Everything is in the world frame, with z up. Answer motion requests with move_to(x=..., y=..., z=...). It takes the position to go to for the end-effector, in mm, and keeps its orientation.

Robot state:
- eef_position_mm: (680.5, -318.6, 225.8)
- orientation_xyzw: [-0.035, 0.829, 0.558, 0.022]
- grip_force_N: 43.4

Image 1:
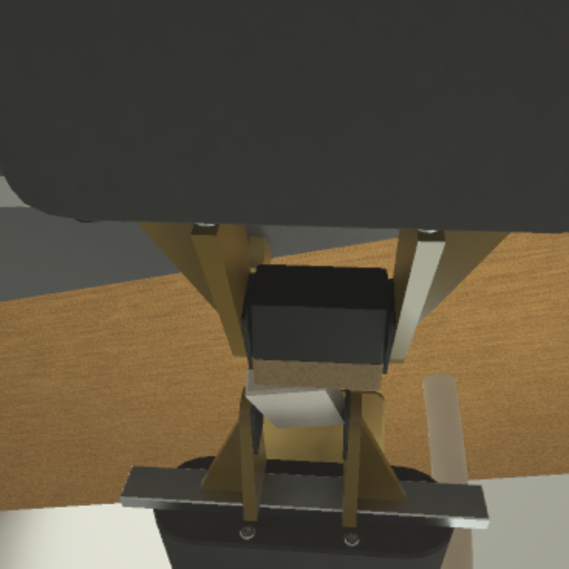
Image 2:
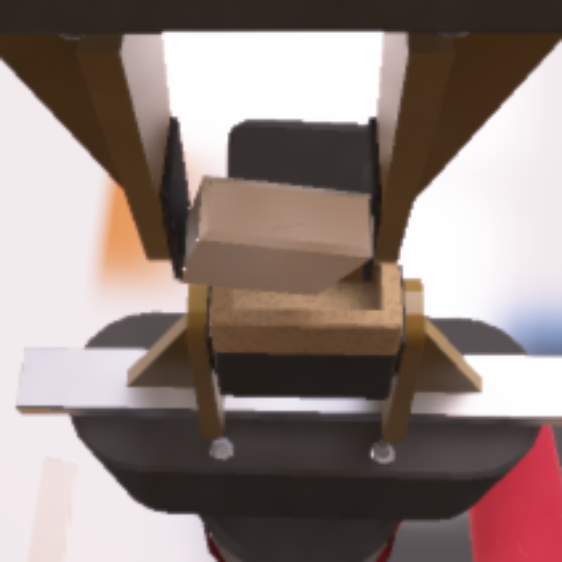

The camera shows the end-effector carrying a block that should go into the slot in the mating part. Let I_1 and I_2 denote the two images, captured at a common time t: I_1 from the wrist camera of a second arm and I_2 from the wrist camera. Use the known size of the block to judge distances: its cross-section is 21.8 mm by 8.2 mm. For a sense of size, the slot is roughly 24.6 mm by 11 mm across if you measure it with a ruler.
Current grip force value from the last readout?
43.4 N
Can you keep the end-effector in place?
move_to(x=680.5, y=-318.6, z=225.8)
